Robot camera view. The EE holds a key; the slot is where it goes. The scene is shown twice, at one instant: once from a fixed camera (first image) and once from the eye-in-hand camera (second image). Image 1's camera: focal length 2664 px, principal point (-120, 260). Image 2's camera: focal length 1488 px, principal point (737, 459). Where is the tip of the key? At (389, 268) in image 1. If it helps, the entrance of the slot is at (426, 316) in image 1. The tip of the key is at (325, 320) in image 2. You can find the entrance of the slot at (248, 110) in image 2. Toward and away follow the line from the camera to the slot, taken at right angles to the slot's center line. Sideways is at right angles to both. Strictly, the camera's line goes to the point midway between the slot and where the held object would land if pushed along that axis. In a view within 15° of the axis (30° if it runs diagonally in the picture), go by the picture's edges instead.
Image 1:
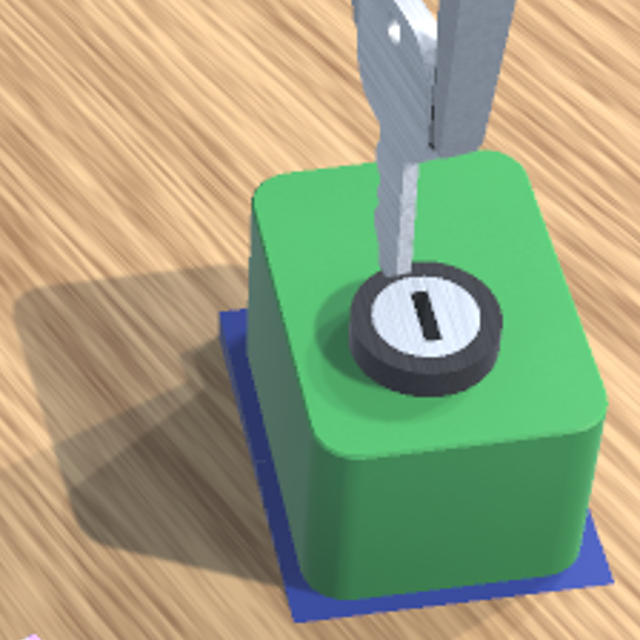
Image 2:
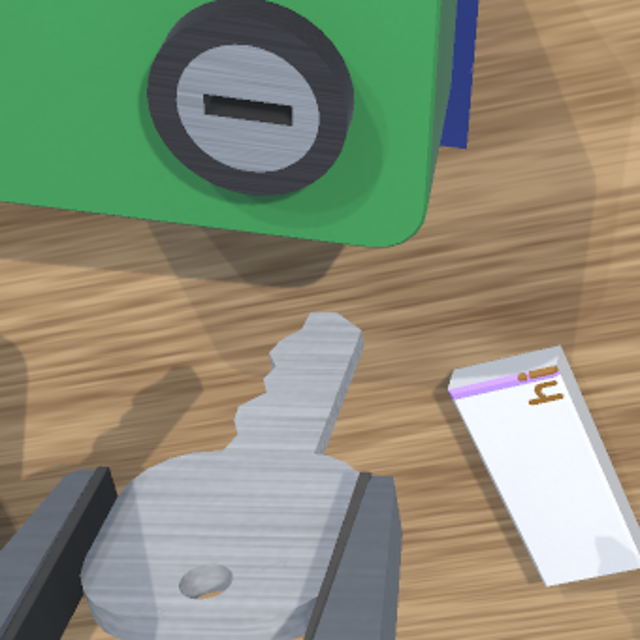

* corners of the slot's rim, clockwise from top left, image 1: (409, 292), (427, 290), (442, 340), (425, 342)
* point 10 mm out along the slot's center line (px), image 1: (431, 267)
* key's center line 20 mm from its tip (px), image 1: (397, 149)
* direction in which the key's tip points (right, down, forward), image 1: [0.08, 0.73, 0.68]
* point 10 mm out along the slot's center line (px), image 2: (229, 154)
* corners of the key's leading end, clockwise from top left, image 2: (310, 312), (337, 312), (340, 329), (313, 328)
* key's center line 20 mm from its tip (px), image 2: (273, 444)
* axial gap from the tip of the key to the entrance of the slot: 24.0 mm
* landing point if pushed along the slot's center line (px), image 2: (357, 199)
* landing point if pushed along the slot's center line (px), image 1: (378, 388)
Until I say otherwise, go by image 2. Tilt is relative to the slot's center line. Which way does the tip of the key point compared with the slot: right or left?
Right
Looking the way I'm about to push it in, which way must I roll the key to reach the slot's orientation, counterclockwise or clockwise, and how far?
Clockwise, 10°.
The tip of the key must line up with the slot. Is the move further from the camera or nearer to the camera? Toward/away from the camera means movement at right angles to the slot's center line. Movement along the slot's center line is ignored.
nearer
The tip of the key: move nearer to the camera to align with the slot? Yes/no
yes
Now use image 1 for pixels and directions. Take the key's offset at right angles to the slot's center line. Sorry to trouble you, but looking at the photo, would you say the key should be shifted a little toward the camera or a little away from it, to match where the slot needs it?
away
